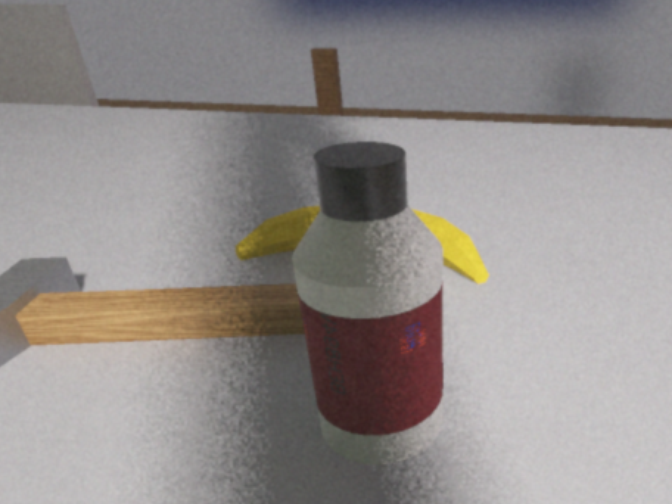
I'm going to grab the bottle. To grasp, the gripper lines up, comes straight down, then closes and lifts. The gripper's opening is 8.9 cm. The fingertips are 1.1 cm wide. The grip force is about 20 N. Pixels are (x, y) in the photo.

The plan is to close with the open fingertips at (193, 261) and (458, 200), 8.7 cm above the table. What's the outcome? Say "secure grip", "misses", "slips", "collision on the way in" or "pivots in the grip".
secure grip
